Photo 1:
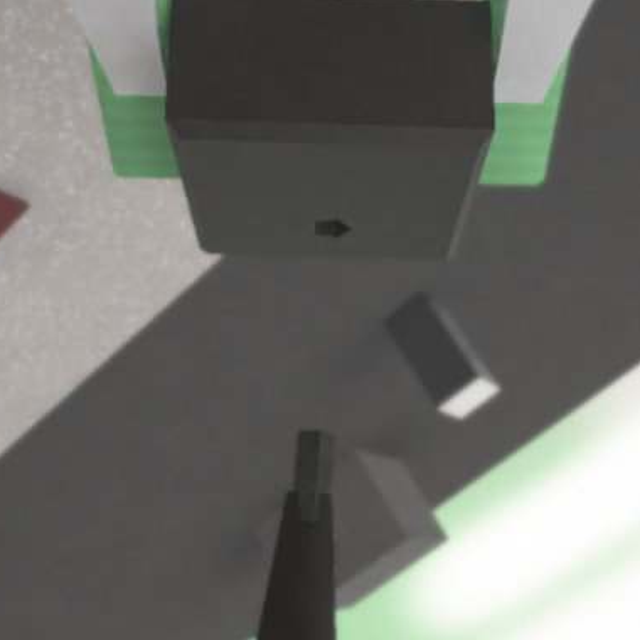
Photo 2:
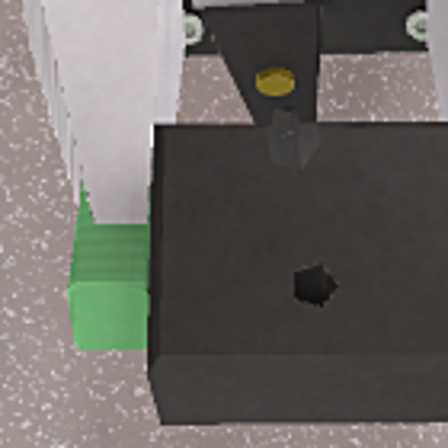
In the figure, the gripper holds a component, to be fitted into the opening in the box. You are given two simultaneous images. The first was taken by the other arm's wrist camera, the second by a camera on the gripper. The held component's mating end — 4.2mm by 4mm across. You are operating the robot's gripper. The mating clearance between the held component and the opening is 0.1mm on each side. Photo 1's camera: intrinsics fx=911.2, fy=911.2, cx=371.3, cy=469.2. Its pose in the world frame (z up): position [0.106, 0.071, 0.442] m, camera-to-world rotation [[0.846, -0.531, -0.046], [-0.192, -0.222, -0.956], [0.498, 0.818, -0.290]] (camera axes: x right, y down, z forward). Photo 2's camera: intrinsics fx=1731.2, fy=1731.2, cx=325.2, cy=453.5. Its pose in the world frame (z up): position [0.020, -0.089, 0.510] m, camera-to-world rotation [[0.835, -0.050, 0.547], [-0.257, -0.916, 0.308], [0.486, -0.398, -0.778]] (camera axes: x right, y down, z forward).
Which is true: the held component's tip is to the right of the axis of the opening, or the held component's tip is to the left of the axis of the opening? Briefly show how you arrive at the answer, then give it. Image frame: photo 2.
Tip at (293, 148), opening at (313, 284)
Gap along the axis ≈ 24.9 mm
Pushed straight in, it lands at (298, 273)
Its miss has a component of 14.4 px to the left
Scale that way ≈ 10.33 px/mm
Offset = 14.4 / 10.33 = 1.4 mm
Final answer: left
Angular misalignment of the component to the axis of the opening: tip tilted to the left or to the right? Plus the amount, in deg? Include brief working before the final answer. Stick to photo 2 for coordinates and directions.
Tip at (293, 148)
20 mm back along its center line: (267, 16)
If it were straight, that would be at (286, 14)
The difference has a component of 19.3 px to the left
At about 13.83 px/mm, that's 19.3 / 13.83 = 1.4 mm
Its back end leans asin(1.4 / 20) = 4° that way, so its tip points to the right
Final answer: right, 4°
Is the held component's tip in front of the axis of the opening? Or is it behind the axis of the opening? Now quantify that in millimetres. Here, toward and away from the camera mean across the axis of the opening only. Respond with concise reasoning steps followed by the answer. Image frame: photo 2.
Photo 2: tip at (293, 148), opening at (313, 284)
Photo 1: tip at (314, 434), opening at (330, 229)
Let g be the gap along the axis, d the offset away from photo 2's camera, and s the offset to the right in photo 2
s ≈ -1.4 mm
In photo 2 it looks 11.3 mm out along the axis: 0.41 g + 0.91 d + 0.01 s = 11.3
In photo 1 it looks 21.5 mm out along the axis: 0.88 g - 0.47 d - 0.01 s = 21.5
Solving: g = 25.0 mm, d = 1.2 mm
Final answer: behind, 1.2 mm
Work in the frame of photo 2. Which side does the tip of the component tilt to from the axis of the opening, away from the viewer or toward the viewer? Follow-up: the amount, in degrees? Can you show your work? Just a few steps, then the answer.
Tip at (293, 148)
20 mm back along its center line: (267, 16)
If it were straight, that would be at (286, 14)
The difference has a component of 1.0 px toward the viewer
At about 12.0 px/mm, that's 1.0 / 12.0 = 0.1 mm
Its back end leans asin(0.1 / 20) = 0° that way
Final answer: 0°
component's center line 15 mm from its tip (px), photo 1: (303, 572)
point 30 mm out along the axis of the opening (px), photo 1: (327, 482)
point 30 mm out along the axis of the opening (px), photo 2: (309, 131)
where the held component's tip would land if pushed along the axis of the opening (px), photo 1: (317, 223)
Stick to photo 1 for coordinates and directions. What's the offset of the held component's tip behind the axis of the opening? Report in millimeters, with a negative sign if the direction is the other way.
-1.2
